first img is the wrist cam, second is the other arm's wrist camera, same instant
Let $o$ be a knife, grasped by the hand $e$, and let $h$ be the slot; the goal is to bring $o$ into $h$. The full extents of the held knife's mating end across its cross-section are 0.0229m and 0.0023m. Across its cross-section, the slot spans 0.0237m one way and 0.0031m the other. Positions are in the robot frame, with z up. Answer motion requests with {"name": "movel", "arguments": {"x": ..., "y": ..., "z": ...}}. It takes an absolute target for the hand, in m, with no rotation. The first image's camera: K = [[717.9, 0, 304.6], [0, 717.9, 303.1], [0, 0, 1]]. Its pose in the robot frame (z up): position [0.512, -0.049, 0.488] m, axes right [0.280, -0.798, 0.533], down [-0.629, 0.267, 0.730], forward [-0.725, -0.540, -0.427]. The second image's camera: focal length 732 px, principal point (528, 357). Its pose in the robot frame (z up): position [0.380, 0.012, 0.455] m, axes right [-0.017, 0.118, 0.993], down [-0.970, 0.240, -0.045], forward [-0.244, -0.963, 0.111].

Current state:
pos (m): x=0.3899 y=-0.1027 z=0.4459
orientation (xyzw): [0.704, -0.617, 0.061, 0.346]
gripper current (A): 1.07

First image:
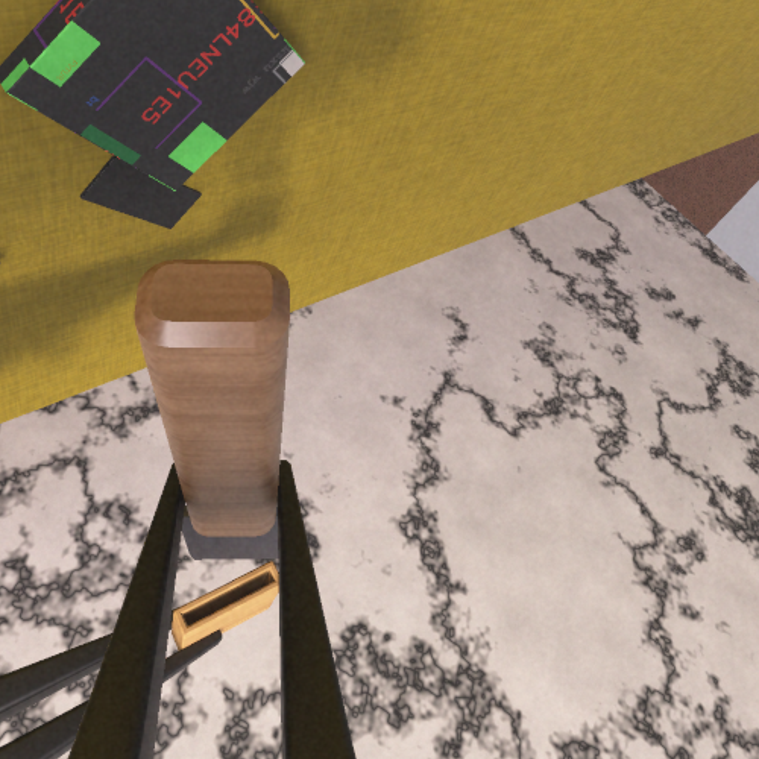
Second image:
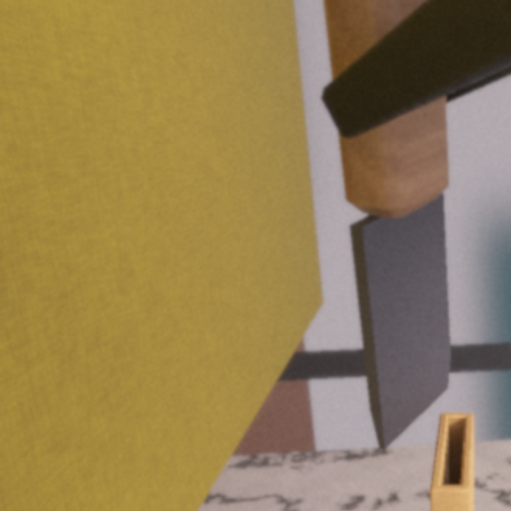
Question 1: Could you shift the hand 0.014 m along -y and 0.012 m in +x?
{"name": "movel", "arguments": {"x": 0.4019, "y": -0.1167, "z": 0.4459}}
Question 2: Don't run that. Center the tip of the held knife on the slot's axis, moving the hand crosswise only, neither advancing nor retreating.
{"name": "movel", "arguments": {"x": 0.3888, "y": -0.0970, "z": 0.4526}}
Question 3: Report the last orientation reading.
[0.704, -0.617, 0.061, 0.346]
